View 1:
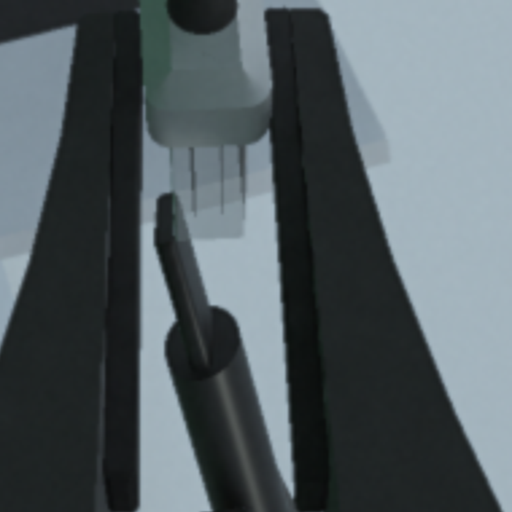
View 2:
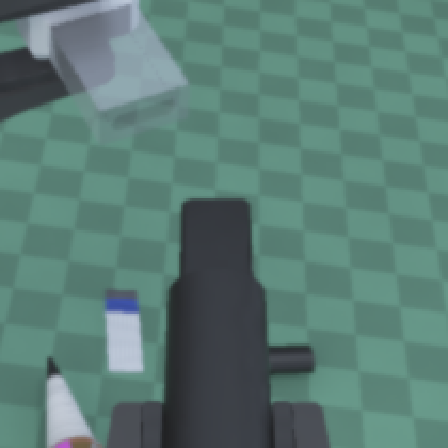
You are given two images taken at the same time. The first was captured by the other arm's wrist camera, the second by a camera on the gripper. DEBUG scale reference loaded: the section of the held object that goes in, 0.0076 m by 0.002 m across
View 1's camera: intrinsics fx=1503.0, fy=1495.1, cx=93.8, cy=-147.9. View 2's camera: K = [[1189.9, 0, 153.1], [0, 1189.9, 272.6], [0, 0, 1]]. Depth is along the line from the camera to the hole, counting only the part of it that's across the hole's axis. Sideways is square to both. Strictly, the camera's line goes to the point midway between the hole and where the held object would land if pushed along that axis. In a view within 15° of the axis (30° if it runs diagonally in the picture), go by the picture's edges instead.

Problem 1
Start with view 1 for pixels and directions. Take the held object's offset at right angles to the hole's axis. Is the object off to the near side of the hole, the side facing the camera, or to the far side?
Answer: far

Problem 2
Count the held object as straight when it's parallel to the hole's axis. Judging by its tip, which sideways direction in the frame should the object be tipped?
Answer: Right

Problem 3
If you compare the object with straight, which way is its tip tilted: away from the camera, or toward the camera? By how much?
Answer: Away from the camera, 27 degrees

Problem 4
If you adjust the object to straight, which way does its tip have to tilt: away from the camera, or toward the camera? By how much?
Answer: Toward the camera, 27 degrees

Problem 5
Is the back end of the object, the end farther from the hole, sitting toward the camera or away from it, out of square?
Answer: Toward the camera

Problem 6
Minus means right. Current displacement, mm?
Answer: 3.5 mm

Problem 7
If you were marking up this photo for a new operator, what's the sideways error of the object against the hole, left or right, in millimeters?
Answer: Left, 3.5 mm

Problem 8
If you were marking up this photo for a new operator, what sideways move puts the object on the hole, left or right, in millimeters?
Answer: Right, 3.5 mm
